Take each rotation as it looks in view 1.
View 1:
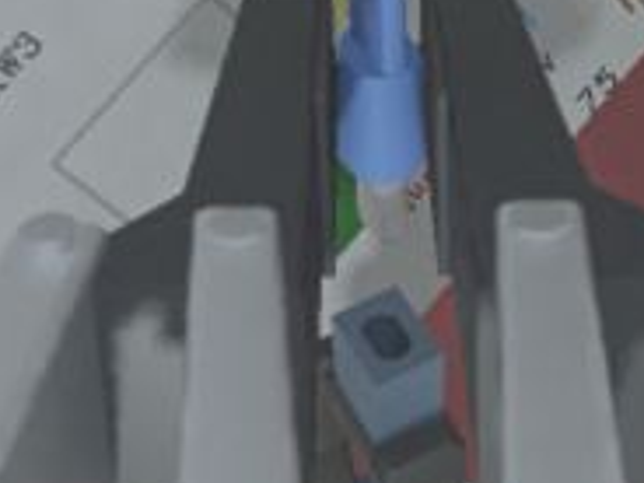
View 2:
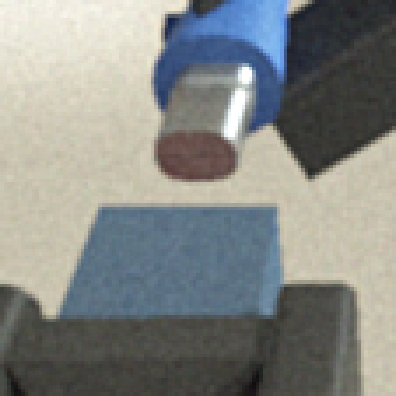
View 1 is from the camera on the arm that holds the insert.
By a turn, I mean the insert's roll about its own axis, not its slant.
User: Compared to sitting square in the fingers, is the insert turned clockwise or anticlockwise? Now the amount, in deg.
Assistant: Anticlockwise, 27.7°
